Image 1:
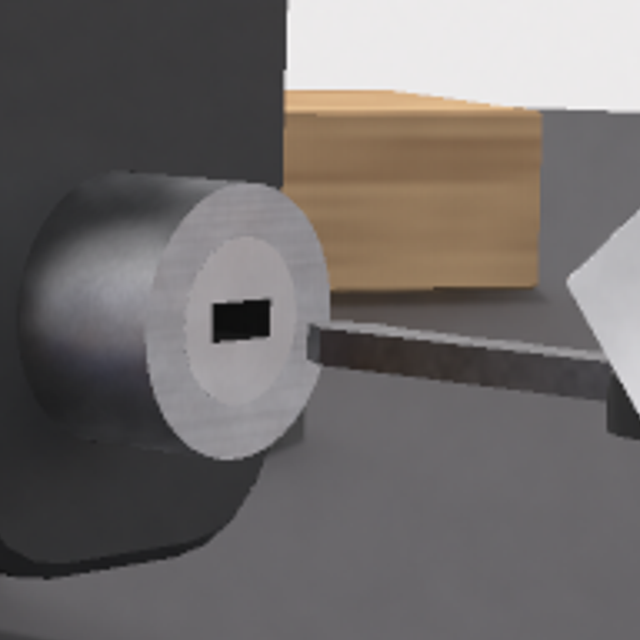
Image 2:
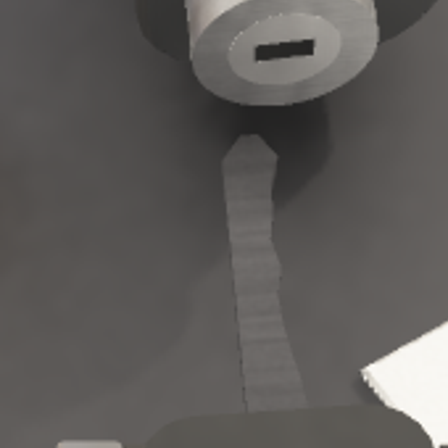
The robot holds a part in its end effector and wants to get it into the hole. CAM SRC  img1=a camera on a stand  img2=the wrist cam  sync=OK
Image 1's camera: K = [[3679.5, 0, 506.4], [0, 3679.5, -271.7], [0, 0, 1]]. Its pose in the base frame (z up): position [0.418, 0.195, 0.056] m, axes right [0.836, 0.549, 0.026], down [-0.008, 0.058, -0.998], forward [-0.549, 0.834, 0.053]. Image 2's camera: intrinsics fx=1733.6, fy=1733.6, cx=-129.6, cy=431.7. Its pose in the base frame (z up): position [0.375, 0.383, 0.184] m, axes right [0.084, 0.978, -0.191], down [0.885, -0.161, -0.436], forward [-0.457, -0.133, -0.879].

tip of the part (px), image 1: (316, 340)
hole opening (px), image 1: (240, 320)
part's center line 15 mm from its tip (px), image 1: (484, 360)
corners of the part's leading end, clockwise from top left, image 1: (308, 322), (325, 321), (323, 357), (306, 359)
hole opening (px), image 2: (284, 50)
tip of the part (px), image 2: (248, 142)
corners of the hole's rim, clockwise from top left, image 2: (254, 45), (314, 38), (313, 54), (254, 61)
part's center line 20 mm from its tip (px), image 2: (266, 304)
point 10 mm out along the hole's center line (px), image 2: (294, 125)
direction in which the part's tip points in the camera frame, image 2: [0.01, -0.90, 0.44]
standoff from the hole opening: 0.0115 m
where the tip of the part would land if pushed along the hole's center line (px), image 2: (238, 55)
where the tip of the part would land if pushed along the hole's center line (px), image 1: (194, 325)
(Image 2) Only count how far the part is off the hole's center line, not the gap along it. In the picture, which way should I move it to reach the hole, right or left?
right
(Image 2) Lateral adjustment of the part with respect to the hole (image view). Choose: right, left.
Right
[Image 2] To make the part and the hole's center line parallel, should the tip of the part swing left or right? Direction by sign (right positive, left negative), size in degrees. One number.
-1
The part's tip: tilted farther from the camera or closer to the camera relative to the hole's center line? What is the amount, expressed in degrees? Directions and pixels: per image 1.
1° farther
